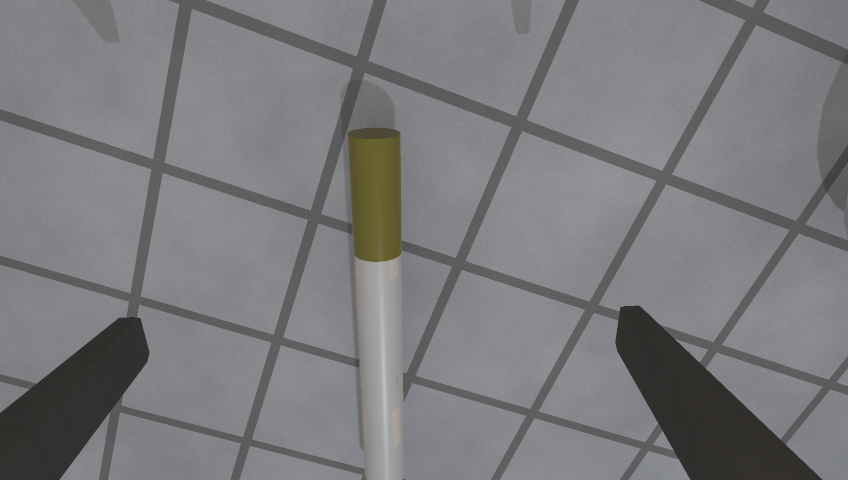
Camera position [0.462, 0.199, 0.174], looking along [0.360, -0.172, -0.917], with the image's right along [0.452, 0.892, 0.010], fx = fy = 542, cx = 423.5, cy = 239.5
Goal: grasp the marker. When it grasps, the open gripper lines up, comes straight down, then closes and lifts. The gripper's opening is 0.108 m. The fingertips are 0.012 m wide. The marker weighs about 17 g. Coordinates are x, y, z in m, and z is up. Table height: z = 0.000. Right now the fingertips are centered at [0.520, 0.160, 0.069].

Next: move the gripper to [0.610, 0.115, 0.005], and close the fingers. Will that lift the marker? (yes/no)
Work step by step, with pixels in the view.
Open fingertips: [269, 457] and [532, 451]
Their height above the table: 0.005 m
Way in: clear.
The fingers overlap it by 0.011 m from their tips.
Width at the pads: 0.015 m
Once gripped, the pads press on it head-on.
Weight: about 17 g
Center of mass: [380, 326], 0.064 m horizontally from the middle of where it's gripped
The pads can hold that.
Answer: yes
